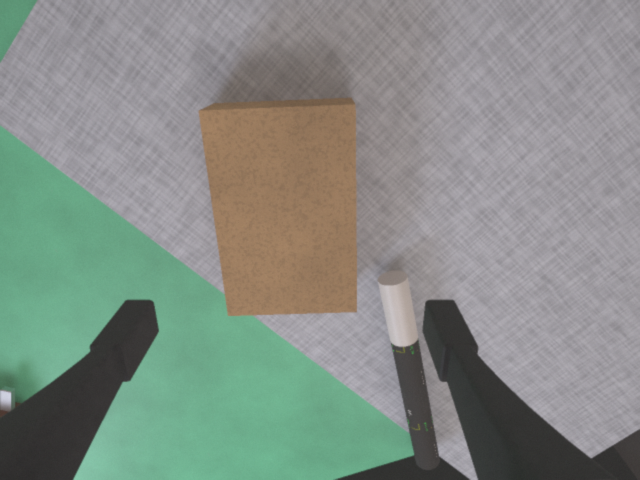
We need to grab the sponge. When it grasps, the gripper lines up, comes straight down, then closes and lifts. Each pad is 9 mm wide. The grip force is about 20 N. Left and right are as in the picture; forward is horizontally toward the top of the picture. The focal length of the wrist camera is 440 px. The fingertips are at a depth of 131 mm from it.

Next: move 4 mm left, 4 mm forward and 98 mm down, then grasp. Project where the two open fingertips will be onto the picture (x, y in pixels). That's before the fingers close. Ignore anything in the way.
[216, 200] and [374, 200]

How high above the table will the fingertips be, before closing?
11 mm

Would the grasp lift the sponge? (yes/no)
yes

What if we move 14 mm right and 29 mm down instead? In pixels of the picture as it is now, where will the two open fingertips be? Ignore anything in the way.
[225, 271] and [446, 271]

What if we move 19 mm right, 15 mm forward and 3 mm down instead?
[217, 265] and [490, 265]
